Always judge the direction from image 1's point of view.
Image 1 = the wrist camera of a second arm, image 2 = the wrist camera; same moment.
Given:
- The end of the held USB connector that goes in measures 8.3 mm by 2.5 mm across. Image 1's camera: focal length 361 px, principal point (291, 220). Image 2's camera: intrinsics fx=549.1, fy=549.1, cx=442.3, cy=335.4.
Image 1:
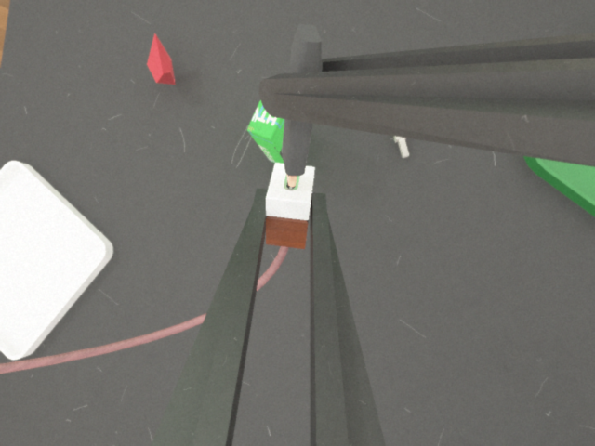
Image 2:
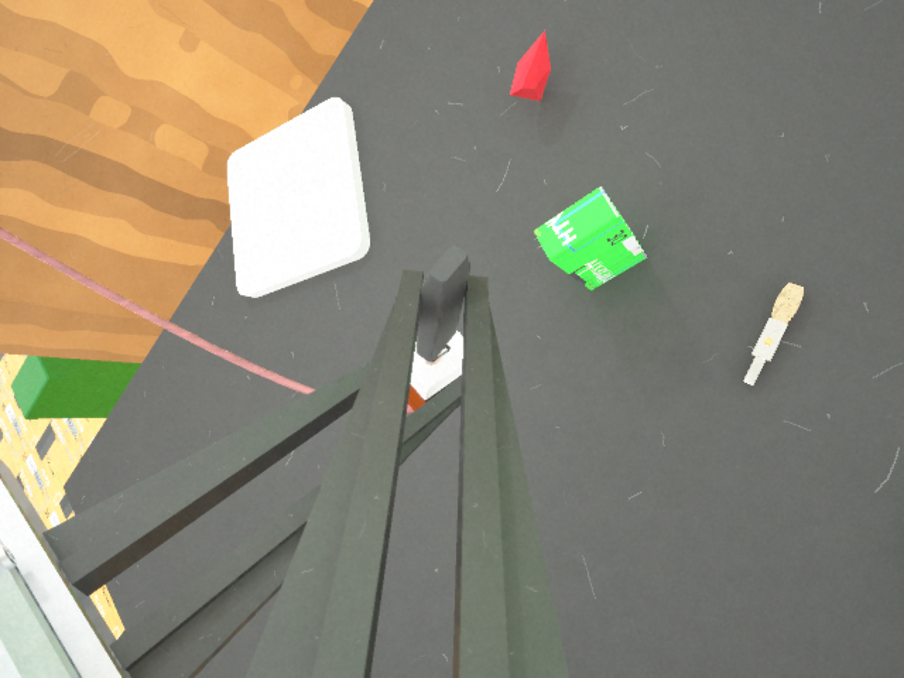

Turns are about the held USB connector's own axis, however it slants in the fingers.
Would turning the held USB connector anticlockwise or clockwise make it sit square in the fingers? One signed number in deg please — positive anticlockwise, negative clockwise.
31
